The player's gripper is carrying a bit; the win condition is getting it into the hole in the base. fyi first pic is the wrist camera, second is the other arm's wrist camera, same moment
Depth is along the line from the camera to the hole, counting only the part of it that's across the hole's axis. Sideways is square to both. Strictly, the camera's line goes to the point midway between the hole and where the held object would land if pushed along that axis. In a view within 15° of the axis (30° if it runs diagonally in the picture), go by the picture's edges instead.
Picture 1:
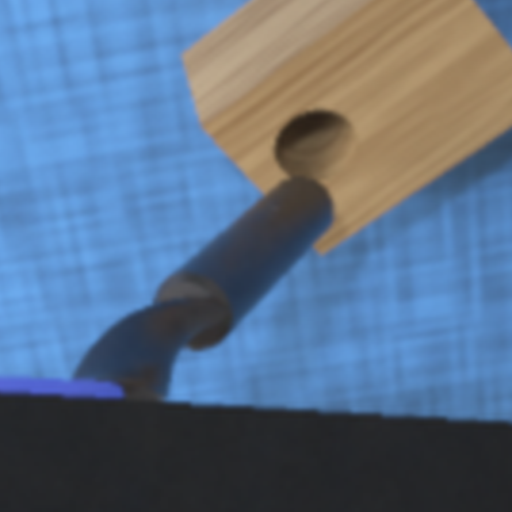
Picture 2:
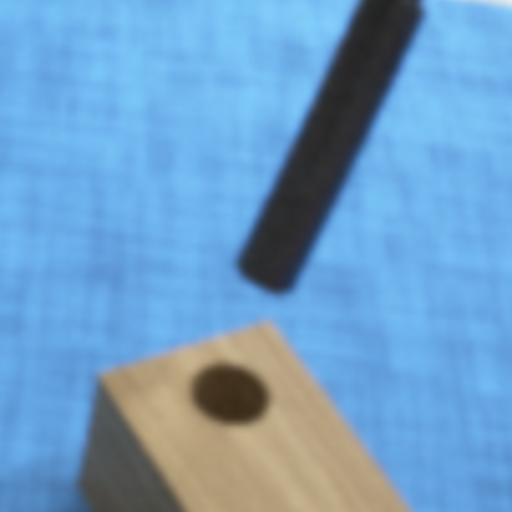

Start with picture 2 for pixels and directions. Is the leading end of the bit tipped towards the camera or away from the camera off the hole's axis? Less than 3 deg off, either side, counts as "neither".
towards

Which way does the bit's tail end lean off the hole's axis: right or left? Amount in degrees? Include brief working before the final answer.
Leading end at (260, 282)
30 mm back along its center line: (341, 115)
If it were straight, that would be at (299, 138)
The difference has a component of 36.7 px right
At about 6.53 px/mm, that's 36.7 / 6.53 = 5.6 mm
Its tail end leans asin(5.6 / 30) = 11° that way, so its leading end points left
=> right, 11 deg

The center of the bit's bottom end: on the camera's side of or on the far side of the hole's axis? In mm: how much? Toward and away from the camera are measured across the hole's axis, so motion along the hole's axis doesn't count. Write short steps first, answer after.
Picture 2: leading end at (260, 282), hole at (229, 393)
Picture 1: leading end at (303, 206), hole at (315, 146)
Let g be the gap along the axis, d the offset away from picture 2's camera, and s the offset to the right in picture 2
s ≈ 0.0 mm
In picture 2 it looks 18.5 mm out along the axis: 0.68 g + 0.73 d = 18.5
In picture 1 it looks 8.3 mm out along the axis: 0.51 g - 0.38 d - 0.77 s = 8.3
Solving: g = 20.8 mm, d = 6.0 mm
=> far side, 6.0 mm
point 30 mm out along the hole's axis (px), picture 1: (353, 237)
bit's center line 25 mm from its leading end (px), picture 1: (253, 253)
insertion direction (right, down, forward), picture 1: [0.04, -0.50, 0.86]
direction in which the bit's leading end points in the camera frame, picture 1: [0.50, -0.27, 0.82]
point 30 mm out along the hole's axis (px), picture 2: (265, 265)
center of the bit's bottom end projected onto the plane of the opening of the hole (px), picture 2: (236, 369)
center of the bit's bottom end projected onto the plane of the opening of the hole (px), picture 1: (280, 145)

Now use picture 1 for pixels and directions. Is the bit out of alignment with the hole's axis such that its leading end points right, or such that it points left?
right

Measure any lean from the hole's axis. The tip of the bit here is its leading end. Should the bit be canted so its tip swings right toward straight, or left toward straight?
Left

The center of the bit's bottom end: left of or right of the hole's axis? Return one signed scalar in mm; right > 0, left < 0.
-5.5

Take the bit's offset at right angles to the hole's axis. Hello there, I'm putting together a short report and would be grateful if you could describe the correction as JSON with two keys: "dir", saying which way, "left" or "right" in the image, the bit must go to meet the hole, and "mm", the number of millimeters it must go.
{"dir": "right", "mm": 5.5}
